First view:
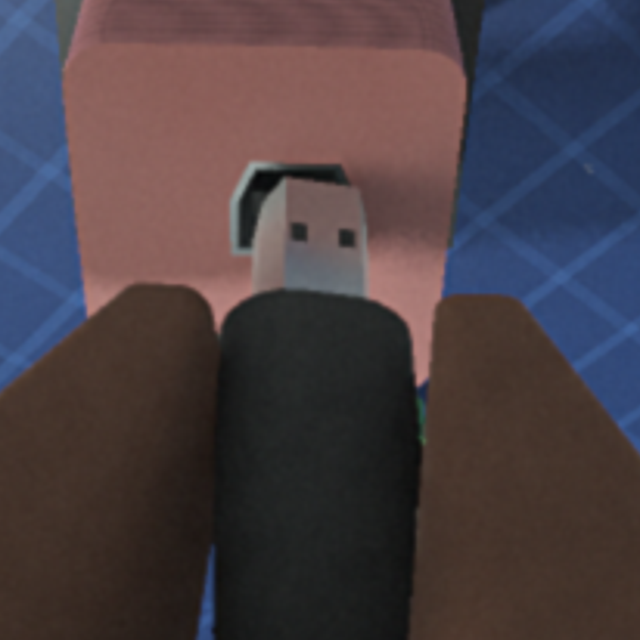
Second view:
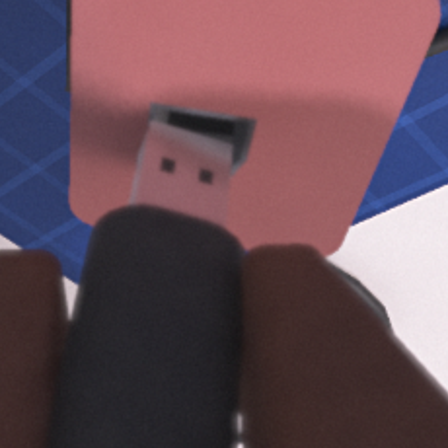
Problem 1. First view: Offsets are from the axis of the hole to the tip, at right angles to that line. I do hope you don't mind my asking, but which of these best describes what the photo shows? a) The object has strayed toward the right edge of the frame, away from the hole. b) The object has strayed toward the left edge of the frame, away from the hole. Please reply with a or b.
a

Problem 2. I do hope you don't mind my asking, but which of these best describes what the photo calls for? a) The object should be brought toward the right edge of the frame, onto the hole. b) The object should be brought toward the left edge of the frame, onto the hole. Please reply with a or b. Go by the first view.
b

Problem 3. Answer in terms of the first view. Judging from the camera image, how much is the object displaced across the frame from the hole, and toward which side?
1.4 mm toward the right

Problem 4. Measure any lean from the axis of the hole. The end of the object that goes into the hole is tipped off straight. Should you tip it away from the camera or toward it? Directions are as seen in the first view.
away

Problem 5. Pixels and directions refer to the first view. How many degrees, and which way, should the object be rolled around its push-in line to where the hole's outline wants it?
10° counterclockwise.

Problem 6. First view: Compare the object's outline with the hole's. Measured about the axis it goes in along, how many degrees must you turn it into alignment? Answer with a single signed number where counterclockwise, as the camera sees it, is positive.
+10 degrees

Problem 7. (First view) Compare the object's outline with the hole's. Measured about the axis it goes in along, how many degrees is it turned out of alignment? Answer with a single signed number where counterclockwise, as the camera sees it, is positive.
-10 degrees

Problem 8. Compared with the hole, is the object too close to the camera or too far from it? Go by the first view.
Too close

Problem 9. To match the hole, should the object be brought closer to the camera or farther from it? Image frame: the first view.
Farther
